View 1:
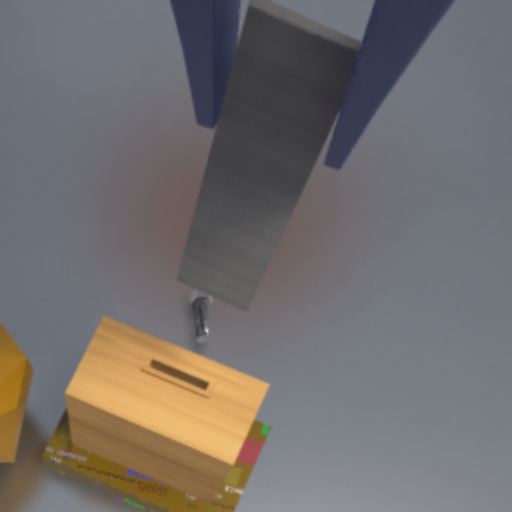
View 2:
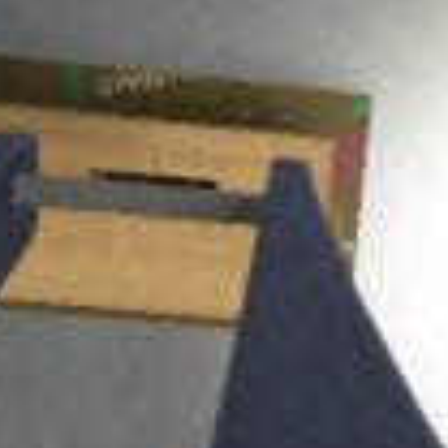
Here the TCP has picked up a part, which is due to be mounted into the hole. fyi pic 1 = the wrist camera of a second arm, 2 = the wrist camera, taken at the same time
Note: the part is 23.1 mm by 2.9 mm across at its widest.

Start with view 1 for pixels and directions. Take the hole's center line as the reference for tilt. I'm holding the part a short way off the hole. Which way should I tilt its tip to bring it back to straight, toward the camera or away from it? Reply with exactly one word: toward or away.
away
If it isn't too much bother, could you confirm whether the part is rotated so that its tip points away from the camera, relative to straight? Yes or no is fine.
No
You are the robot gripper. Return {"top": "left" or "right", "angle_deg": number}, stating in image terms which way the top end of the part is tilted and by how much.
{"top": "right", "angle_deg": 4}
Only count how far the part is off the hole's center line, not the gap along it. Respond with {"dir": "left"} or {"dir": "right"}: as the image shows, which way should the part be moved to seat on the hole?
{"dir": "left"}
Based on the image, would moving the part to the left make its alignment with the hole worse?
No
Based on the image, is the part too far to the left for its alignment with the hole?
No
